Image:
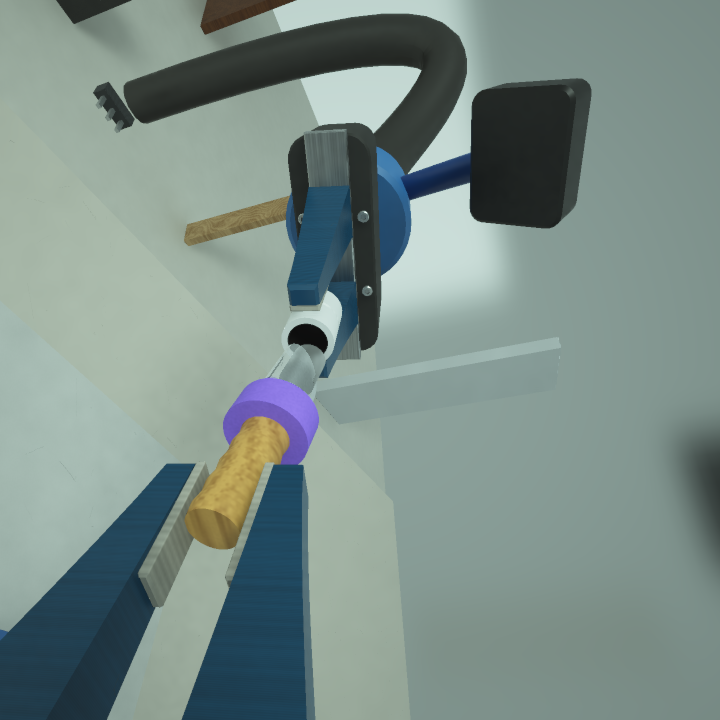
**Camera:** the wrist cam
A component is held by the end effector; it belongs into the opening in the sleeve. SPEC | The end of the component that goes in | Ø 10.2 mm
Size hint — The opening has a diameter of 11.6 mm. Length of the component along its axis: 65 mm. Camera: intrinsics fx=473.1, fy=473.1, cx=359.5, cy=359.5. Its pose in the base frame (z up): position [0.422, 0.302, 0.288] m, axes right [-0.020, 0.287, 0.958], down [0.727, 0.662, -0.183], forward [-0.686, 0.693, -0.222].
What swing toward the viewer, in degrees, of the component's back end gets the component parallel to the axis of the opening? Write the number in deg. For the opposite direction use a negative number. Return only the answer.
+3

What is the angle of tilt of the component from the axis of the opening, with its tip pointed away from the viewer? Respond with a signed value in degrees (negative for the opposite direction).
-3

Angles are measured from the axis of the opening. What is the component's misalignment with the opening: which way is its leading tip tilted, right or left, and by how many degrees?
Right, 7 degrees

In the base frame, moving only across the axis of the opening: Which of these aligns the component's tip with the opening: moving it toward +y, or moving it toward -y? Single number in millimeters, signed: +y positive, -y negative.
-5

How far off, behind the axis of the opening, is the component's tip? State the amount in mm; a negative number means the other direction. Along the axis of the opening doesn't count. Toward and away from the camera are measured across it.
+5

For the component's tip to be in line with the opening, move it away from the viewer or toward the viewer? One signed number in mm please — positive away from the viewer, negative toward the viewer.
-5

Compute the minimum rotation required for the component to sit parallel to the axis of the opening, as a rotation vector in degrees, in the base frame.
[-2, -7, 2]

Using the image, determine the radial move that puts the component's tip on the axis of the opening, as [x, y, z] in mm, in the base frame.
[-1.5, -5.0, 0.9]

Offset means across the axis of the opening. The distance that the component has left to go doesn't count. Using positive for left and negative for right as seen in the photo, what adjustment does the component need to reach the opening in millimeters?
+2 mm

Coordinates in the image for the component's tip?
(309,358)

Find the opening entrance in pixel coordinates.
(307,341)

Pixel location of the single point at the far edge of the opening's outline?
(302,357)

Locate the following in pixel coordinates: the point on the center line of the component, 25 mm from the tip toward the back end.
(282,406)

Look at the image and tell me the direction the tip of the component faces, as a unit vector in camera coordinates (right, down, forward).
[0.20, -0.51, 0.84]

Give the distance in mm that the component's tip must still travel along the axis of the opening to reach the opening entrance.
1 mm

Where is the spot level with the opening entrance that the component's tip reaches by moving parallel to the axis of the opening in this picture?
(310,356)
